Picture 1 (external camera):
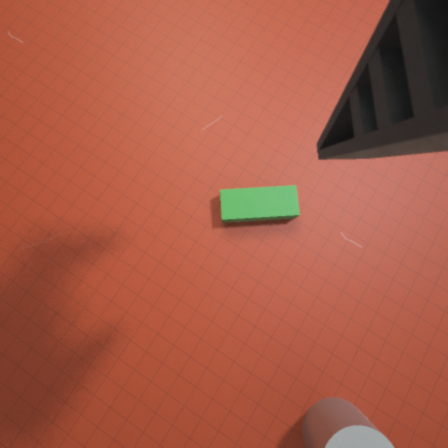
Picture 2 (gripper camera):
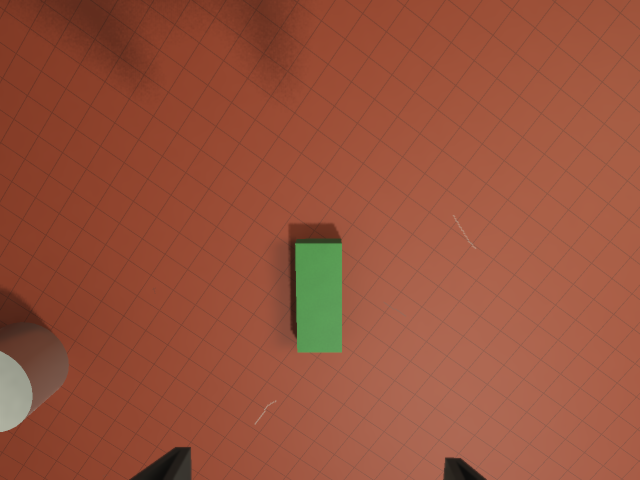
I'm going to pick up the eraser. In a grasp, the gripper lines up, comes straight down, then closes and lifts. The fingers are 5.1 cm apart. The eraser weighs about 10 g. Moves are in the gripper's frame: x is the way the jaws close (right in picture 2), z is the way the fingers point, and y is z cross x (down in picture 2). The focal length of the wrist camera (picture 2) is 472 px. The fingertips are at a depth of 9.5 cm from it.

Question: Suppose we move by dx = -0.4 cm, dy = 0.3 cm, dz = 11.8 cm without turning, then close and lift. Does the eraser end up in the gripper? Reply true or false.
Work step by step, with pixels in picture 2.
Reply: Open fingertips: (257, 299) and (370, 303)
Their height above the table: 1.7 cm
Way in: clear.
Between the pads: nothing. They close 0.6 cm short of it.
Answer: false
